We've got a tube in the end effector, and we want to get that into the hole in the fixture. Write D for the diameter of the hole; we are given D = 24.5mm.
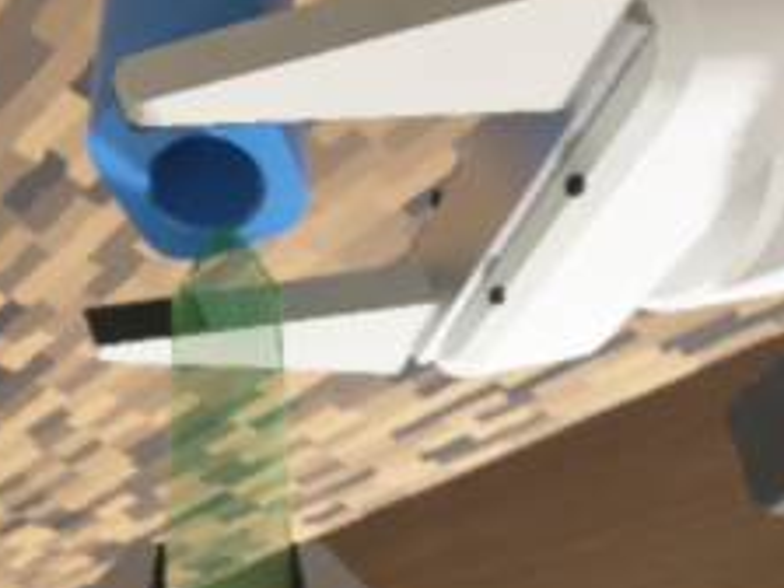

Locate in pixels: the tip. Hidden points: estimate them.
(227,233)
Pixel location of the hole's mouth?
(204,188)
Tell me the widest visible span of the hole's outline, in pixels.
113
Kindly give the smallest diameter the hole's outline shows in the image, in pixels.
91
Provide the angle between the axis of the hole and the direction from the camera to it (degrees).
41
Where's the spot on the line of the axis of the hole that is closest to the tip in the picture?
(204,192)
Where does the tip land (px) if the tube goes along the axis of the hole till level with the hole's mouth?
(227,229)
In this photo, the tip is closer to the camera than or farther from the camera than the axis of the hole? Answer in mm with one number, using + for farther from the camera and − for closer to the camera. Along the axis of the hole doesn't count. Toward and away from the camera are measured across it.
+11.5
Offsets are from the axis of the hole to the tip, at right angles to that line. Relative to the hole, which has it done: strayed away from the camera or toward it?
away
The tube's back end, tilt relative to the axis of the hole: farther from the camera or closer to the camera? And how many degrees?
0 degrees
